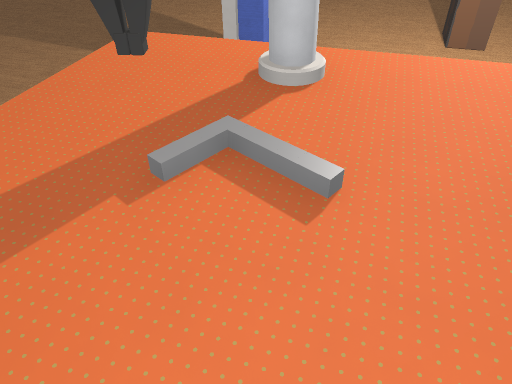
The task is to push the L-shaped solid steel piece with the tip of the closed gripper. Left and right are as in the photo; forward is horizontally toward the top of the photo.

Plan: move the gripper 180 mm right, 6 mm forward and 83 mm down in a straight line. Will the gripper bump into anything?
No.
